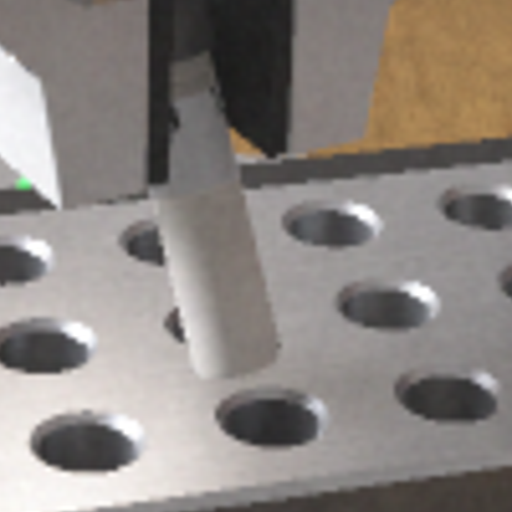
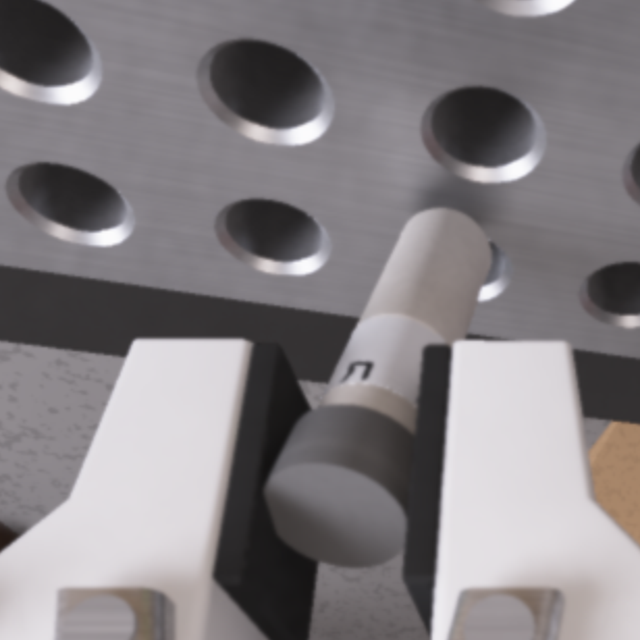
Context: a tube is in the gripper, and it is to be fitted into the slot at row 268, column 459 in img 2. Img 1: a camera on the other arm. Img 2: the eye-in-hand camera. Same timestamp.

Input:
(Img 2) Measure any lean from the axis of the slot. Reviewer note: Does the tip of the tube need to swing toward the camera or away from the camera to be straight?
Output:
The tip needs to swing 17° toward the camera.
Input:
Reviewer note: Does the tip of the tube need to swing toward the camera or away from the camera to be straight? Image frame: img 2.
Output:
The tip needs to swing 17° toward the camera.
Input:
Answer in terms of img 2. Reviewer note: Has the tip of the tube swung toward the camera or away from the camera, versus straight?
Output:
The tip has swung 17° away from the camera.
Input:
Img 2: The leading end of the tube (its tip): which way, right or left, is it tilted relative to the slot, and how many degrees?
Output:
Right, 10°
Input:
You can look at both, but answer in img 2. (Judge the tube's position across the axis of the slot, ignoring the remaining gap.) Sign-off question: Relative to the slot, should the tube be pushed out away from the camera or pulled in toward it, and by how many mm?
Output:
Out away from the camera, 6 mm
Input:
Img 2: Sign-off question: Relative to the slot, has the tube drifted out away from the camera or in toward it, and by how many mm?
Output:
In toward the camera, 6 mm
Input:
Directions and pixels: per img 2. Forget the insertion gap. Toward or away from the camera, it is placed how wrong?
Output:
Too much toward the camera
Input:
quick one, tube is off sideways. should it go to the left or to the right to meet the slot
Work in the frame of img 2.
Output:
to the right
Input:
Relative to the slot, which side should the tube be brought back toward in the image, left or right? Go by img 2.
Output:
Right
